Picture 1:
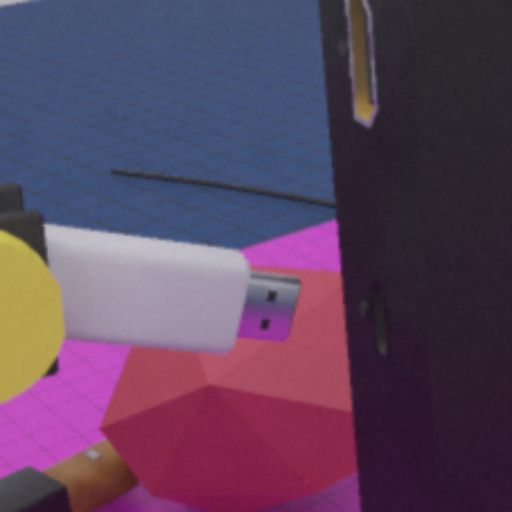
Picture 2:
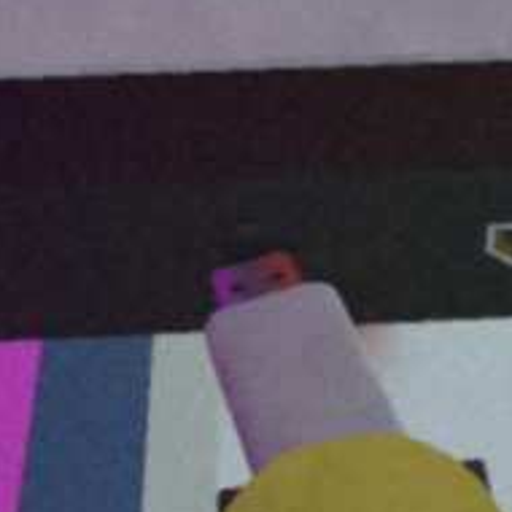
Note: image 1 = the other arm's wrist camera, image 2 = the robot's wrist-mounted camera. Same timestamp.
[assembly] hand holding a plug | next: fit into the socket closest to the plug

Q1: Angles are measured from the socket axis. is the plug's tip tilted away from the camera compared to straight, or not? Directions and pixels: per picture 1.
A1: yes

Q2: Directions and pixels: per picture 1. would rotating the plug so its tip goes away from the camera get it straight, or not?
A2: no

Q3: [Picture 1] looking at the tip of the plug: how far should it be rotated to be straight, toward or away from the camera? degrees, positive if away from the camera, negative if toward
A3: -4°

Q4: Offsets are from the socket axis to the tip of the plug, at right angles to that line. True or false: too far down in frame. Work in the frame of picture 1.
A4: False

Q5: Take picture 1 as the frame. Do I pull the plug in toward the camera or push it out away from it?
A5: Pull it in toward the camera, 5.8 mm.

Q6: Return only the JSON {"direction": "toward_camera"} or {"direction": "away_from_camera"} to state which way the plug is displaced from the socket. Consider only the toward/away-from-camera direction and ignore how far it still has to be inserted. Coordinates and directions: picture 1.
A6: {"direction": "away_from_camera"}

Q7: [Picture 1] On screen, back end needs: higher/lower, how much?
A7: Lower, 20°

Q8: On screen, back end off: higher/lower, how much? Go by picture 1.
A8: Higher, 20°
